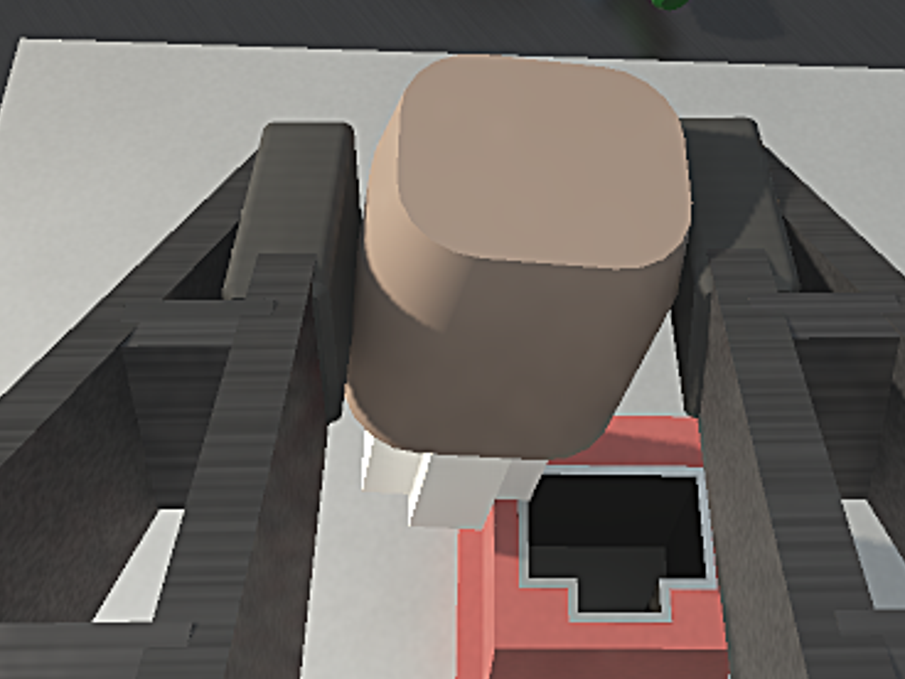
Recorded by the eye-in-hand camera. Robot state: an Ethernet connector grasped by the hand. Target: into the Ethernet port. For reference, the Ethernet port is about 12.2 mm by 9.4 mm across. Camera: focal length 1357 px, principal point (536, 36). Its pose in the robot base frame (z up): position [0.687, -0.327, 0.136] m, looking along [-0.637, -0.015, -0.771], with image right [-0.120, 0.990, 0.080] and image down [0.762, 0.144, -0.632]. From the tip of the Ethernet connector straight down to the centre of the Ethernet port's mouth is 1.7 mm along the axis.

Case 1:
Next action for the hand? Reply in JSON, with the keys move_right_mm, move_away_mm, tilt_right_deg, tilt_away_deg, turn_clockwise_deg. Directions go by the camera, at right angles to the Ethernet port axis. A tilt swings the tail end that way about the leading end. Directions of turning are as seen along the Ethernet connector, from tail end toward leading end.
{"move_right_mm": 12.6, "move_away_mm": -1.8, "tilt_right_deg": -6, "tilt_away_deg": -2, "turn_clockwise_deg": 0}
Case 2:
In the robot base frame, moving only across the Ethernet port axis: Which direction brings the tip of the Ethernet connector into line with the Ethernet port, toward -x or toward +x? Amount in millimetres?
3 mm +x
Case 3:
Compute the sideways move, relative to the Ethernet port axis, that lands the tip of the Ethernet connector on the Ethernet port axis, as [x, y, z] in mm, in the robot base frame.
[2.8, 12.4, 0.0]
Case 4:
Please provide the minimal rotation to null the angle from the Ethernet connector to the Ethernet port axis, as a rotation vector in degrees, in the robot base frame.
[6, 2, 0]
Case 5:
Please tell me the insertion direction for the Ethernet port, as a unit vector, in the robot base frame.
[0.00, 0.00, -1.00]
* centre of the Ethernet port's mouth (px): (615, 525)
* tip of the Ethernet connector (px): (446, 451)
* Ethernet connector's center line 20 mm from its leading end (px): (493, 312)
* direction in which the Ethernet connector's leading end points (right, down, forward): [-0.19, 0.64, 0.75]
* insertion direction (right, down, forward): [-0.08, 0.63, 0.77]
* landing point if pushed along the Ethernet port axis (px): (445, 461)
